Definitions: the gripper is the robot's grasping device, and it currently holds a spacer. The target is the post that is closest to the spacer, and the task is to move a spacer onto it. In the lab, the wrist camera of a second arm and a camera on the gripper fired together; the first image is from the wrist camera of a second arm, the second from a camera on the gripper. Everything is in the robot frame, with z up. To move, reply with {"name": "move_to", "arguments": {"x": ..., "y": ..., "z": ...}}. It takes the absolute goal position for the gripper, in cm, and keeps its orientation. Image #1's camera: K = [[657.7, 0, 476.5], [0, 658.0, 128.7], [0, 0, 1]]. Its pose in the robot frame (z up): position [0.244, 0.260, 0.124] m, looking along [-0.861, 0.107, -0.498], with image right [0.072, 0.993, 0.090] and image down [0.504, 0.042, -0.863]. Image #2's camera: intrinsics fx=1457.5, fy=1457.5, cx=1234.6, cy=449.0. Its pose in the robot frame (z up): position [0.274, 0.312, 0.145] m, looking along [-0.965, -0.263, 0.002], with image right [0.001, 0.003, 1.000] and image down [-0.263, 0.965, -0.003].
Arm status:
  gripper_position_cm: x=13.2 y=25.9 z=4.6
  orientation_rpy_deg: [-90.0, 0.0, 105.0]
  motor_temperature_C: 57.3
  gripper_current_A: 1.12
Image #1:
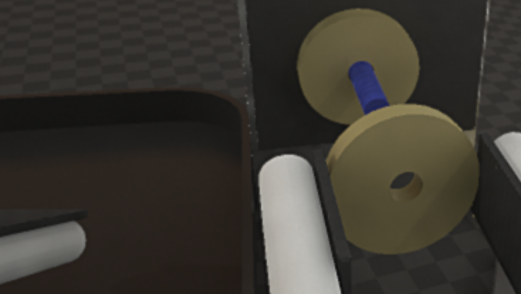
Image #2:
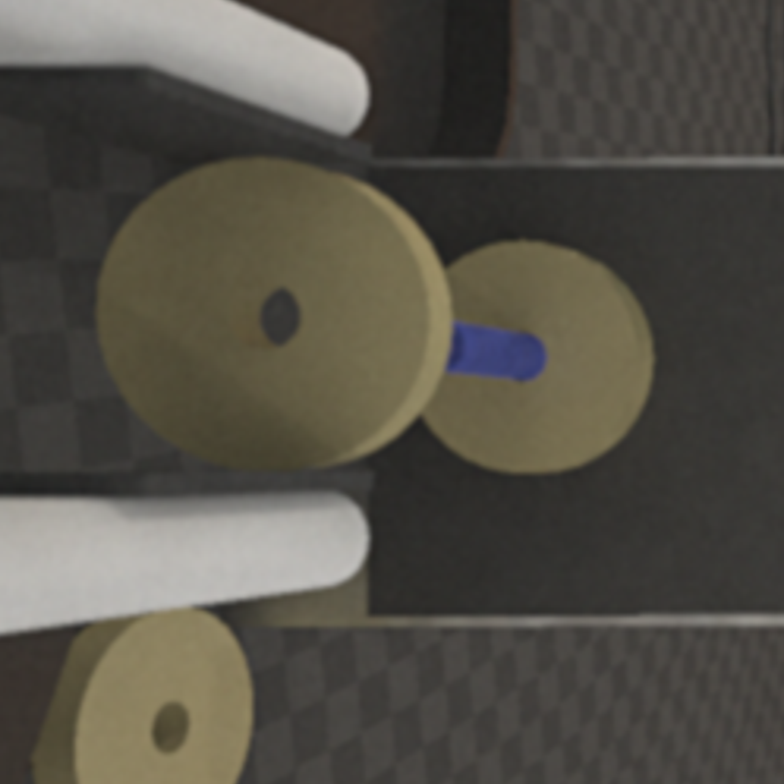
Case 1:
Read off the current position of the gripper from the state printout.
x=13.2 y=25.9 z=4.6
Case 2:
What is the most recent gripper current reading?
1.12 A
